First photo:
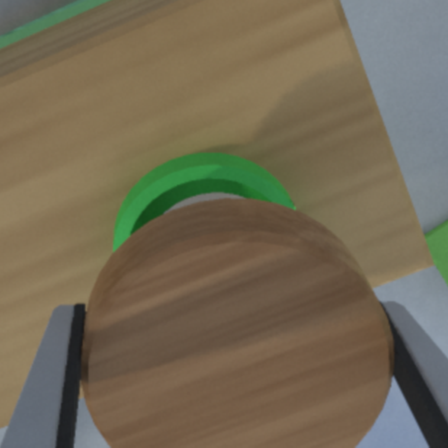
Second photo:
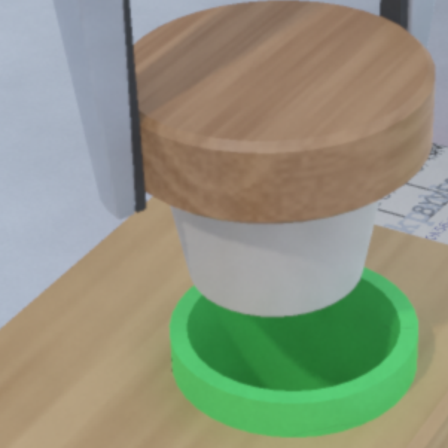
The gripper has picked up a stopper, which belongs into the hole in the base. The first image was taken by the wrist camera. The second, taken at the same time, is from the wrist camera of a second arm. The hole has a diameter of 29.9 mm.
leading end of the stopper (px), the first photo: x=214, y=258
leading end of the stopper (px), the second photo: x=275, y=264
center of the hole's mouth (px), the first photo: x=209, y=255
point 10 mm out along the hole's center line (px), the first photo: x=215, y=284
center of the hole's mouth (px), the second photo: x=292, y=323
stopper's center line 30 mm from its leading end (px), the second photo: x=271, y=71
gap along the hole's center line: 8.0 mm
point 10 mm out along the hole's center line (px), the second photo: x=291, y=265
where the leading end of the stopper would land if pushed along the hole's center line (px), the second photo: x=276, y=311
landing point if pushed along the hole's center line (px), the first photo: x=210, y=236
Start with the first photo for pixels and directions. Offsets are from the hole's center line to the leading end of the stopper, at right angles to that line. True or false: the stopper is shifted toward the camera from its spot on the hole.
True
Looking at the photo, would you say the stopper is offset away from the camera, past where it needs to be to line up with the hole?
No
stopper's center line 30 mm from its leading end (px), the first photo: x=237, y=372
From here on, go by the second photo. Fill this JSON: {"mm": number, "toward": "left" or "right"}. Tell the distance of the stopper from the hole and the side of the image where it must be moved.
{"mm": 2.2, "toward": "right"}
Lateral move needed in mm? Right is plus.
2.2 mm
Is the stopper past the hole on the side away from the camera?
Yes
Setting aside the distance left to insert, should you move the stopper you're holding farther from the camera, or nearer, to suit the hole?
Nearer
